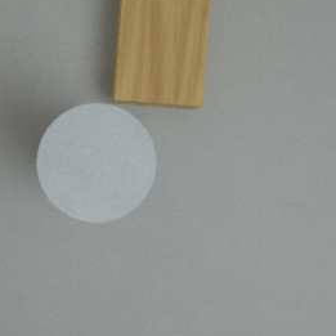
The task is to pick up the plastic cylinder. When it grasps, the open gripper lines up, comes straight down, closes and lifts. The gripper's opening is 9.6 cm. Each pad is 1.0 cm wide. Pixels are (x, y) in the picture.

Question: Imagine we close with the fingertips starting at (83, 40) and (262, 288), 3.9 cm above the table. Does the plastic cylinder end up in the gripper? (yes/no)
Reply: no
